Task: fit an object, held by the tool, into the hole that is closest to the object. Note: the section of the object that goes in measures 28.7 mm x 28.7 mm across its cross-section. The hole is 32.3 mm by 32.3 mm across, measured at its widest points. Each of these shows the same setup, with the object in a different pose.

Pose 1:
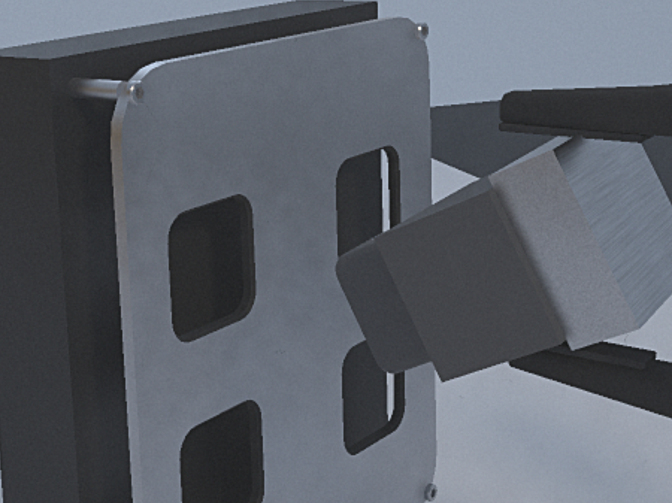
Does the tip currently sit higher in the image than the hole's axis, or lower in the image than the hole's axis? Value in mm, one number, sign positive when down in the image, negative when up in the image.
0.8

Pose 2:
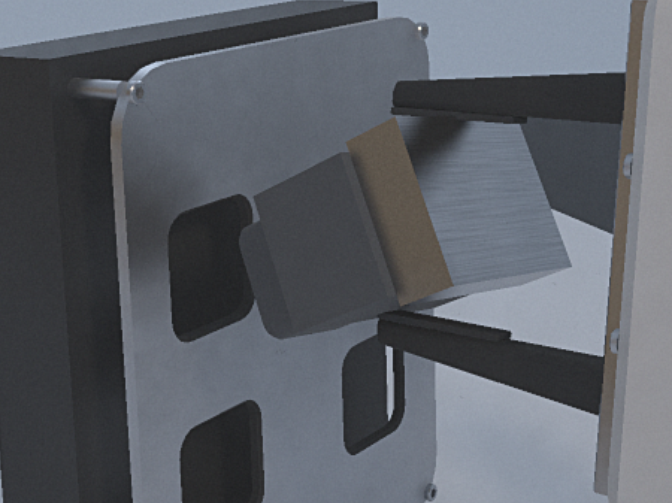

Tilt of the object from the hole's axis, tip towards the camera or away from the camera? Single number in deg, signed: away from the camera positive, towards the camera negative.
10

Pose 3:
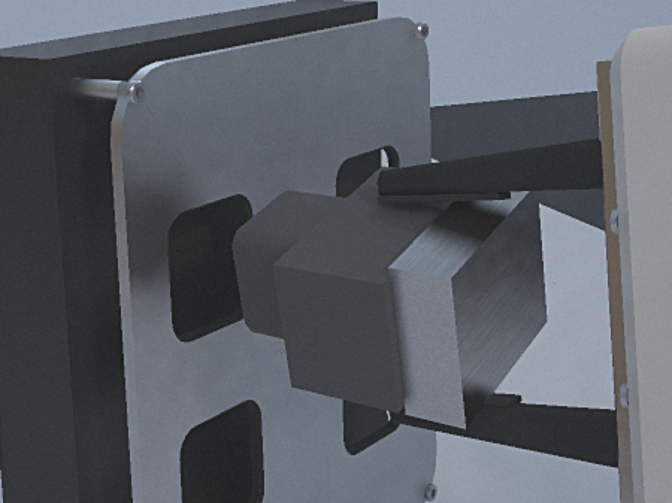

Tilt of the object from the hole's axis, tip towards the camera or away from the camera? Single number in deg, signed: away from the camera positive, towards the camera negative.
-5

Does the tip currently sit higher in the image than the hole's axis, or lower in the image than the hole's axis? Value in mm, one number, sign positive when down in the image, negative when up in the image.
-4.4

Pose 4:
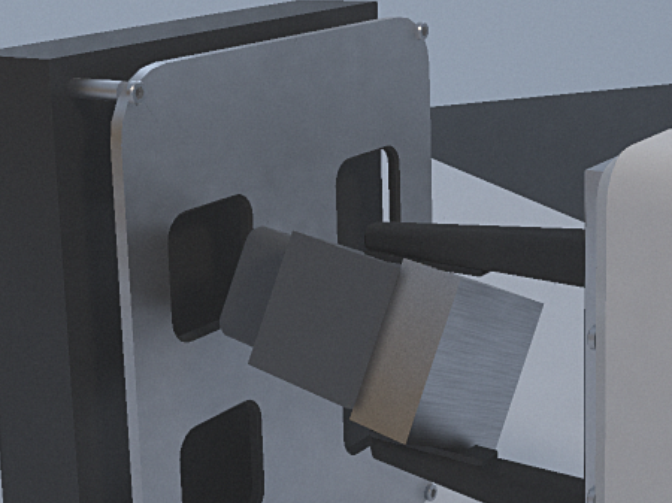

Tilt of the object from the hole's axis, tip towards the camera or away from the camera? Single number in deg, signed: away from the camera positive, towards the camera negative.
-3

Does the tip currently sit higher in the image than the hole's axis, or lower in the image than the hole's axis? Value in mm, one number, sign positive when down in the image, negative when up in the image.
2.0

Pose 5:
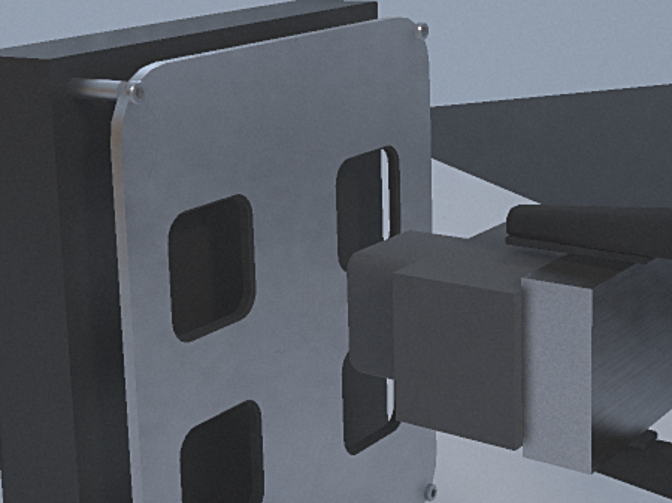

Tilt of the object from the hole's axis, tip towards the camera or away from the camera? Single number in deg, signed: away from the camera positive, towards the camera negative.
0

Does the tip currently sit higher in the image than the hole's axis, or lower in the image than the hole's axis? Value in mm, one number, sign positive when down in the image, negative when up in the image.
0.0
